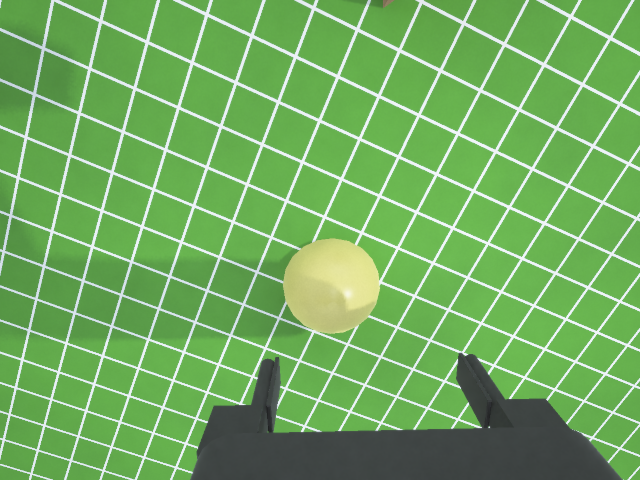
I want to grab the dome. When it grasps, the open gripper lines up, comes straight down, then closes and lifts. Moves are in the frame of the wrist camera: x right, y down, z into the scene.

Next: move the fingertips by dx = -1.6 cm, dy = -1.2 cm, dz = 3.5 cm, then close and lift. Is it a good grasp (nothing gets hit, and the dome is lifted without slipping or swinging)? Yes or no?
No
